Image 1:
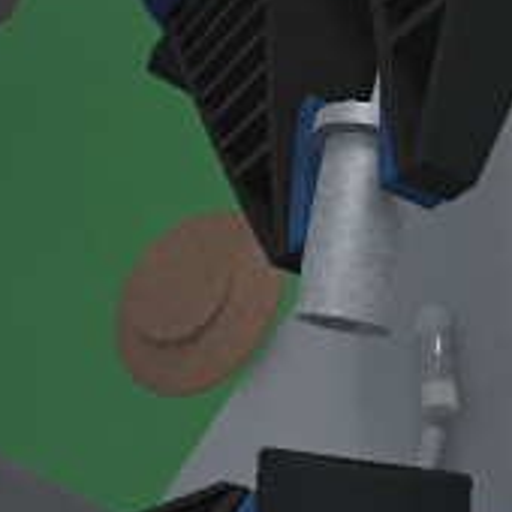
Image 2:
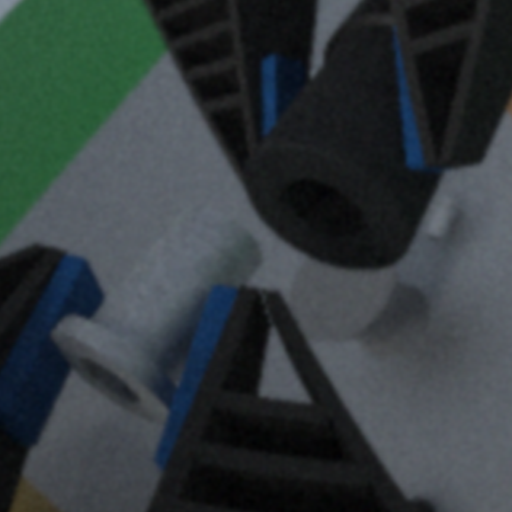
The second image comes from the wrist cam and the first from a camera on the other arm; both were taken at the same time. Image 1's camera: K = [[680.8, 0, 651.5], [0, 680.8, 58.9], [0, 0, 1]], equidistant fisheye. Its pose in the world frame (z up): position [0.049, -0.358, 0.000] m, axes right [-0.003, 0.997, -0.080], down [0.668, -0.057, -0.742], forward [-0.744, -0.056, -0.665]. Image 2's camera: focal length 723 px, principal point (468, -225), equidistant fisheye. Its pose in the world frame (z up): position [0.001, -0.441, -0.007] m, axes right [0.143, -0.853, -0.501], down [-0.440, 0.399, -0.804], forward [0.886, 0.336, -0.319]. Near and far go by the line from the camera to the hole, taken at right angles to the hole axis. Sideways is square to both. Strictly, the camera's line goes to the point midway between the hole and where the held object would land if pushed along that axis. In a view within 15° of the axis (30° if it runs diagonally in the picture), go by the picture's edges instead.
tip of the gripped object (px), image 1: (343, 325)
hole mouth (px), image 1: (365, 463)
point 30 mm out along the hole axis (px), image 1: (398, 164)
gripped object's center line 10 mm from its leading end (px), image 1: (358, 215)
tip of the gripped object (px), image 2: (221, 238)
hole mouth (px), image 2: (321, 213)
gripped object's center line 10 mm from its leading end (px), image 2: (163, 313)
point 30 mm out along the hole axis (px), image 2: (173, 437)
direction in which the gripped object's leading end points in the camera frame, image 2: [0.27, -0.22, 0.94]
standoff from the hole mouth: 0.0116 m
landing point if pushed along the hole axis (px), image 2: (279, 163)
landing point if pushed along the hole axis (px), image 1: (330, 461)

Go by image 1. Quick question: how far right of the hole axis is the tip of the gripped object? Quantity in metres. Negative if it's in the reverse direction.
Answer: -0.0030

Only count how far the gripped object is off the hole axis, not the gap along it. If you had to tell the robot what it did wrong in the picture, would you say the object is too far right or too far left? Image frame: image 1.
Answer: I'd say it's too far left.

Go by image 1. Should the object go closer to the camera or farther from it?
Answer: Farther

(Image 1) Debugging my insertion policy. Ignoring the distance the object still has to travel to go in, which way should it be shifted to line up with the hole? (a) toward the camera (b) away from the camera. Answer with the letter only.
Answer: b

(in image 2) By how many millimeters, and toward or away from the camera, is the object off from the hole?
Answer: 3.6 mm toward the camera.
